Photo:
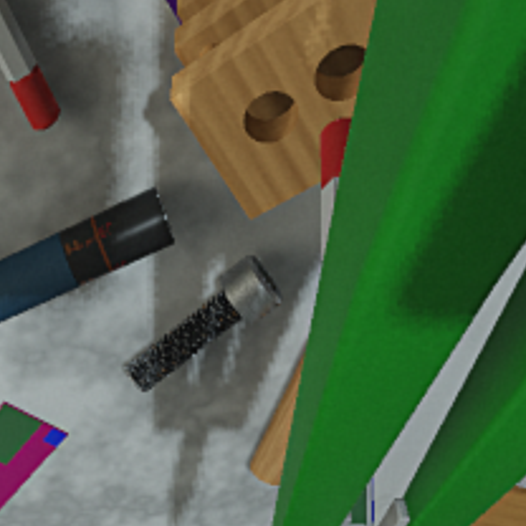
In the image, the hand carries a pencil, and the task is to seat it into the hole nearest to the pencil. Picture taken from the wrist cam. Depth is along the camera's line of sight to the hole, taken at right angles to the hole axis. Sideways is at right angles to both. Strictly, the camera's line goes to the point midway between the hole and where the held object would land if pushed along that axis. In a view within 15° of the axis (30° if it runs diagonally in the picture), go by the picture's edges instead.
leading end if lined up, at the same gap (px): (347, 111)
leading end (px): (341, 128)
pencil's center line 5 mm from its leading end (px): (342, 152)
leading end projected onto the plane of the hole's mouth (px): (338, 90)
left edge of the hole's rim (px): (314, 82)

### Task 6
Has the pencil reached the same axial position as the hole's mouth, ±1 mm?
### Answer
no
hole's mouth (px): (343, 73)
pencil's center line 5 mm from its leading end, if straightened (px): (343, 145)
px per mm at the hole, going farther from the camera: 5.3

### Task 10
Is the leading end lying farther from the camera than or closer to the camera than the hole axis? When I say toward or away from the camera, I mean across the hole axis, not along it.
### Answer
farther

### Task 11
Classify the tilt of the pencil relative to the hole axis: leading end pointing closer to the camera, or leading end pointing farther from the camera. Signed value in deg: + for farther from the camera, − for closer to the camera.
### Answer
-16

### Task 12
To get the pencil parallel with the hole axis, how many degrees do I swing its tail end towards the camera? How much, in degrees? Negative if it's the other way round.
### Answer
16
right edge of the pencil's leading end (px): (357, 124)
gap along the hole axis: 11.7 mm
